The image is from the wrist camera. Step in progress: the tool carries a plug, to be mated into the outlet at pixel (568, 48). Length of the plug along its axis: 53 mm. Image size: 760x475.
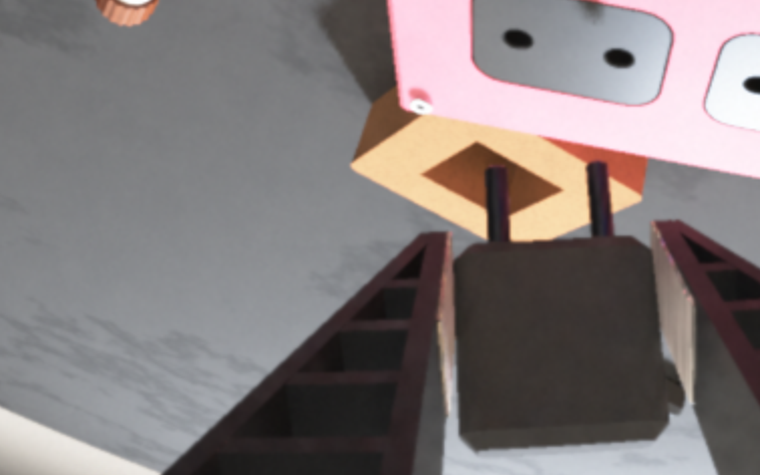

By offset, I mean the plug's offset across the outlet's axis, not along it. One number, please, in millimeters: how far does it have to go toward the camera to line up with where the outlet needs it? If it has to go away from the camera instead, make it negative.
+16.5 mm
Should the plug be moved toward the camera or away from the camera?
toward the camera
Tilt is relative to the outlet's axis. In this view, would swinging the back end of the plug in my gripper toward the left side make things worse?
No
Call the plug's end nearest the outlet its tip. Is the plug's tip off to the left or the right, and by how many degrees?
The left, 15°
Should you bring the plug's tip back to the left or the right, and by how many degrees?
The right, 15°
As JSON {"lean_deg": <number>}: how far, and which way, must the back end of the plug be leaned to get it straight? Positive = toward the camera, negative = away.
{"lean_deg": 5}
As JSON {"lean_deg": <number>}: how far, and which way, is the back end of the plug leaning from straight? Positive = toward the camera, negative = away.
{"lean_deg": -5}
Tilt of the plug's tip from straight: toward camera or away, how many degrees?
Toward, 5°
